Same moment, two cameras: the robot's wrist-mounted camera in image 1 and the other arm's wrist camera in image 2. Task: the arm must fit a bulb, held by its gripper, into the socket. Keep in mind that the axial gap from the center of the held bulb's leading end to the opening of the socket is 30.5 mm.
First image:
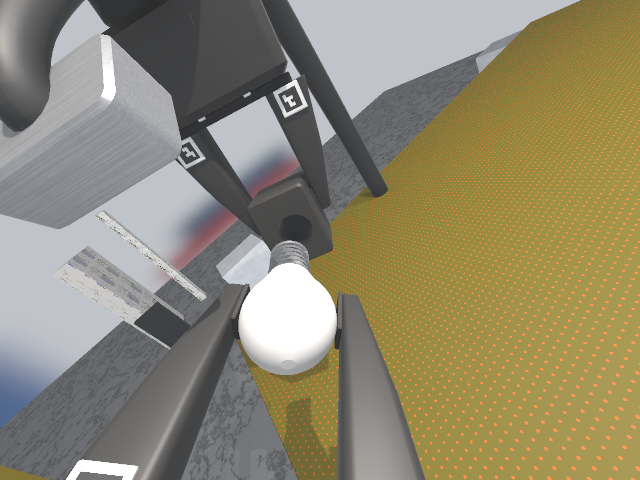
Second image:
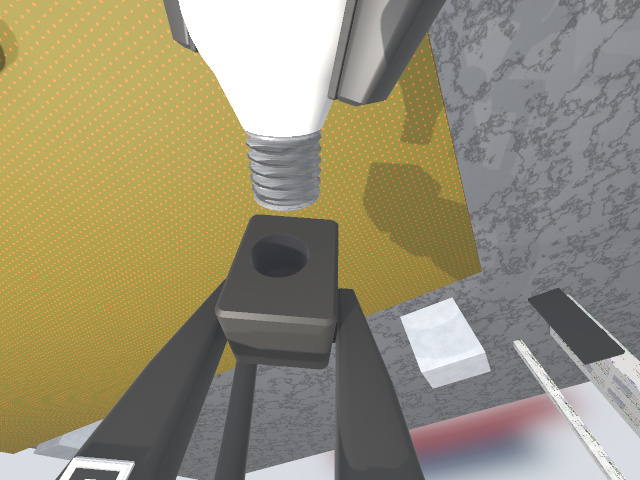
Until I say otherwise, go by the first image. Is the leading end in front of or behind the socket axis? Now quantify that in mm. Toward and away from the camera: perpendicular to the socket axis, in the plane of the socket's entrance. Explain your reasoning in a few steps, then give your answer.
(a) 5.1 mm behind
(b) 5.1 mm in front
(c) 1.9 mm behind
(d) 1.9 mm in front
The first image: leading end at (289, 255), socket at (295, 230)
The second image: leading end at (287, 195), socket at (279, 254)
Let g be the gap along the axis, d the offset away from the first image's camera, and s the offset to the right in the first image
s ≈ -1.2 mm
In the first image it looks 17.2 mm out along the axis: 0.41 g + 0.91 d + 0.01 s = 17.2
In the second image it looks 22.3 mm out along the axis: 0.67 g + 0.48 d + 0.56 s = 22.3
Solving: g = 30.6 mm, d = 5.1 mm
Answer: a

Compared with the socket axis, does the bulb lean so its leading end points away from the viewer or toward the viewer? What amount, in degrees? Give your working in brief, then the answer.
If it were straight, the bulb would be seen about 30° from end-on
It's seen about 35° from end-on
Its back end leans 35 - 30 = 5° away from the viewer, so its leading end points toward the viewer
Answer: Toward, 5 deg

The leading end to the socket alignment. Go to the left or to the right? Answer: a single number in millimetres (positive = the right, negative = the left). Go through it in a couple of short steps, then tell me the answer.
Leading end at (289, 255), socket at (295, 230)
Gap along the axis ≈ 30.5 mm
Pushed straight in, it lands at (293, 236)
Its miss has a component of 1.6 px to the left
Scale that way ≈ 1.3 px/mm
Offset = 1.6 / 1.3 = 1.2 mm
Answer: 1.2

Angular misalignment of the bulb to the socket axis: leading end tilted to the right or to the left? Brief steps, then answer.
Leading end at (289, 255)
50 mm back along its center line: (288, 312)
If it were straight, that would be at (280, 305)
The difference has a component of 9.3 px to the right
At about 2.0 px/mm, that's 9.3 / 2.0 = 4.6 mm
Its back end leans asin(4.6 / 50) = 5° that way, so its leading end points to the left
Answer: Left
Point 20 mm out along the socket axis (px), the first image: (293, 242)
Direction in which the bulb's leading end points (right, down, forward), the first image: [-0.09, -0.51, 0.86]
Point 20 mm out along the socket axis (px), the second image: (277, 220)
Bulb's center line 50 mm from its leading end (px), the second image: (278, 32)
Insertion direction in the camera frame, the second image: [-0.05, 0.72, 0.69]
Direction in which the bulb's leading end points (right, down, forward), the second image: [-0.03, 0.80, 0.60]
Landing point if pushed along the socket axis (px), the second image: (289, 249)

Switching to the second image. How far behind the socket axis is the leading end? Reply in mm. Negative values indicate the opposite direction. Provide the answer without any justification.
2.5

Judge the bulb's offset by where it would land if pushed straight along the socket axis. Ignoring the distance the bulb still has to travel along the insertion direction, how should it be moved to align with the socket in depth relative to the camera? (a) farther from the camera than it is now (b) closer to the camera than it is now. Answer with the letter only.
b
